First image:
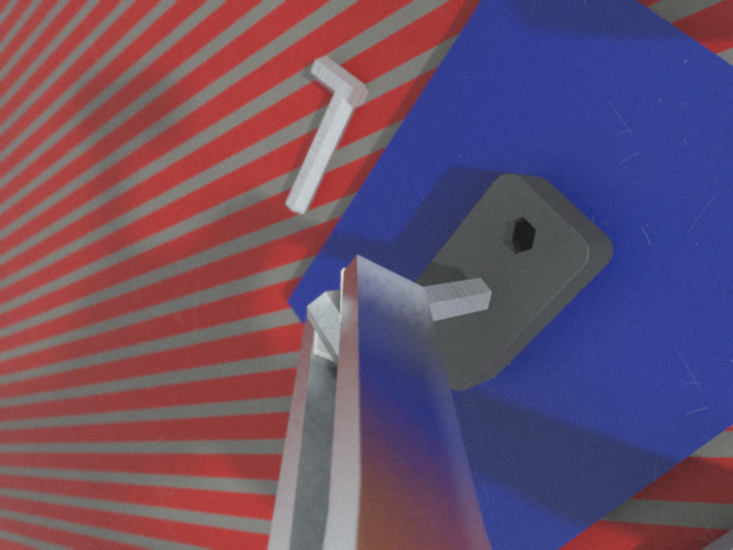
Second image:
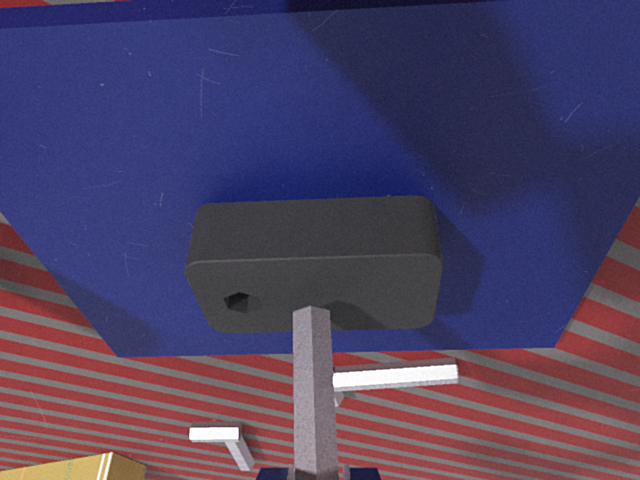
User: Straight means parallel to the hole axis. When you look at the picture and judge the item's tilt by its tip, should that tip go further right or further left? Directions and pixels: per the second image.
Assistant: The tip should go further right.

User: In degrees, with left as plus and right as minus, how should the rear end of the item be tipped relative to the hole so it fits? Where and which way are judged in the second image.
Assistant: +3°

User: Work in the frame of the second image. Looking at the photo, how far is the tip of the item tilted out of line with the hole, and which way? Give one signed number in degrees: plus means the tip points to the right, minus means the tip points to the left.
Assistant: -3°

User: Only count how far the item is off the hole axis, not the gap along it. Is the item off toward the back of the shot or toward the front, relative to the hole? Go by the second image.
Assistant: Toward the front

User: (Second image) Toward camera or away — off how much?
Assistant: 6.9 mm toward the camera.

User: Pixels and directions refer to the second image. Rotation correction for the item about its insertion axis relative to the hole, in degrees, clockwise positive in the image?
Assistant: -3

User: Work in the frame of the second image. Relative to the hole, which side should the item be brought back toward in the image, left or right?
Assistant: Left

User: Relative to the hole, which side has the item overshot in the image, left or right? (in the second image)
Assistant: Right

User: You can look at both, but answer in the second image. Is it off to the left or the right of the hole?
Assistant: right
